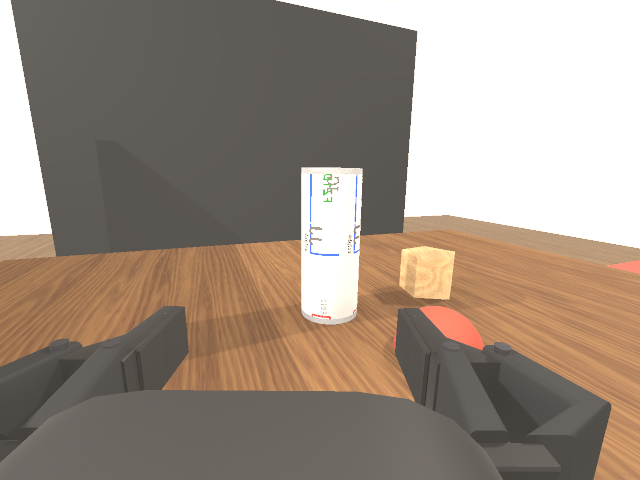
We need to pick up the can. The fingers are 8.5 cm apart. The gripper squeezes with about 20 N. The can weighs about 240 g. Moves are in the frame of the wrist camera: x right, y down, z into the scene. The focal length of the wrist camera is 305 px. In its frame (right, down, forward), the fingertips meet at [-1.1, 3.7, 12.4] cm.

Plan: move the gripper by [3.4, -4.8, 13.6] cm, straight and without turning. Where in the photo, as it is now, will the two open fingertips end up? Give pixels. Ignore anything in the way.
[297, 226] and [396, 227]

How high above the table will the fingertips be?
8.5 cm

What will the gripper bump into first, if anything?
Nothing

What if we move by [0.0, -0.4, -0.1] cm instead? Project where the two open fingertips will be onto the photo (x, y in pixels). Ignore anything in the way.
[186, 319] and [396, 321]

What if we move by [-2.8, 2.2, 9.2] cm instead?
[203, 322] and [324, 323]
